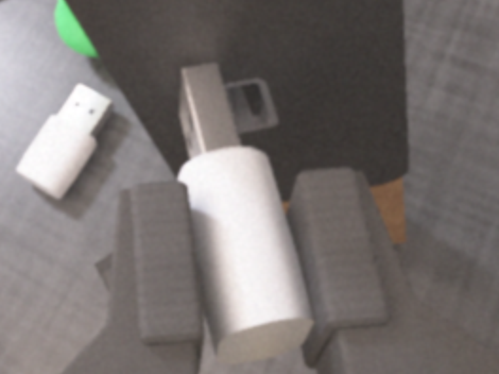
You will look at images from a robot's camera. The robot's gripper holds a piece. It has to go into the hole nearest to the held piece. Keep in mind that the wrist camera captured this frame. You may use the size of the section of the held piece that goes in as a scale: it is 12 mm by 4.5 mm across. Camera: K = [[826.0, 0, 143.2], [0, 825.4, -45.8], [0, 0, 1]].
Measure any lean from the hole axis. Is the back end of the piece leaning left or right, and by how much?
Right, 6°
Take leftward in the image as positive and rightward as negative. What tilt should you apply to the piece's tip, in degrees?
-6°
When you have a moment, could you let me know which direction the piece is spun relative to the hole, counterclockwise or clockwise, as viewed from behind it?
Clockwise
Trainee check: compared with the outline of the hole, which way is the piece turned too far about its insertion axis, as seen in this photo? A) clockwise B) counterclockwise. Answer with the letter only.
A
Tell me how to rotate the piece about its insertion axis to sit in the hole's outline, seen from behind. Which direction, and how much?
Counterclockwise, 14 degrees
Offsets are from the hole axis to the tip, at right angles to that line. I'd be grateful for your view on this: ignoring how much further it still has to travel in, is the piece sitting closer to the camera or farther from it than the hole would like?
closer
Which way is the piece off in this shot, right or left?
It's off to the left.
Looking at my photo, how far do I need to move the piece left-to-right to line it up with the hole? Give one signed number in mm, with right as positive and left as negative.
+5.8 mm
